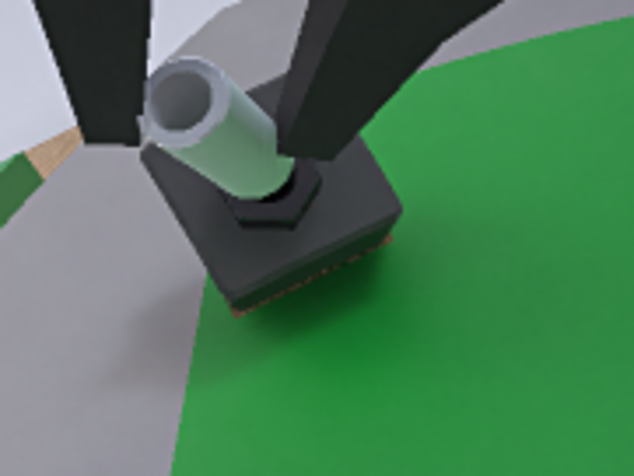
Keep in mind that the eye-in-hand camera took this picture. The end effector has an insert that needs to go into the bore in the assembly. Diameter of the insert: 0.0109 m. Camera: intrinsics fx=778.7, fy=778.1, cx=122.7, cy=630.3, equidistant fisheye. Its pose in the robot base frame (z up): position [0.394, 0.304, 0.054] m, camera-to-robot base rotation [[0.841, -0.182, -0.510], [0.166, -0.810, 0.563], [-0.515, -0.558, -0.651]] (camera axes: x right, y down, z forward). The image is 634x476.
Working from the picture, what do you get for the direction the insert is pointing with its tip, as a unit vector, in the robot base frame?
[0.03, 0.74, -0.67]

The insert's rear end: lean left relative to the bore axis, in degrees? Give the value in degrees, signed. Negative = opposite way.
17.7

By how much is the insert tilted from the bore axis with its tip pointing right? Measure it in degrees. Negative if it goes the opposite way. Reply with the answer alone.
17.7

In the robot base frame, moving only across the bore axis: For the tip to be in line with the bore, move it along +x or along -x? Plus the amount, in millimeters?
+x, 4 mm

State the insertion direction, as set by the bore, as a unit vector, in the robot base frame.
[-0.24, 0.81, -0.53]

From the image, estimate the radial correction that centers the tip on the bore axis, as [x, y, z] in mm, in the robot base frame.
[4.0, 6.3, 7.8]

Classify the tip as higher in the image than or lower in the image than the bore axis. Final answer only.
lower

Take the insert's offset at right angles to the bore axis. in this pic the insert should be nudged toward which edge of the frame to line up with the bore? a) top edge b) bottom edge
a

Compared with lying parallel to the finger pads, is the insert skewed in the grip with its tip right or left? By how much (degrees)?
right, 30.5°

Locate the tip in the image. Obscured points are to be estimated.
(252, 159)

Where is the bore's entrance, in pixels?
(267, 175)

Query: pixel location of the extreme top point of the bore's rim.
(266, 148)

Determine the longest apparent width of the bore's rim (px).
60 px

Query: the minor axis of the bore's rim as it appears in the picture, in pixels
54 px

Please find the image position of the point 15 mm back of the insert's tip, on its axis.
(204, 119)

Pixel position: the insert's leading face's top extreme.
(252, 121)

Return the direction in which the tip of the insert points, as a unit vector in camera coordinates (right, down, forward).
[0.49, -0.23, 0.84]

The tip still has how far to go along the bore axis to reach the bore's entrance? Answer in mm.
Can't tell exactly from nearly end-on: about 40 to 56 mm. A look from the side would help.

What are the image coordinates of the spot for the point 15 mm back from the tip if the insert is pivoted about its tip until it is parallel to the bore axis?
(245, 123)

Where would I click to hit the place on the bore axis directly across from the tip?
(254, 84)

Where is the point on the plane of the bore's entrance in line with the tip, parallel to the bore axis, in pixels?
(265, 229)

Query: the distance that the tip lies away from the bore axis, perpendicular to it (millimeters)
11 mm
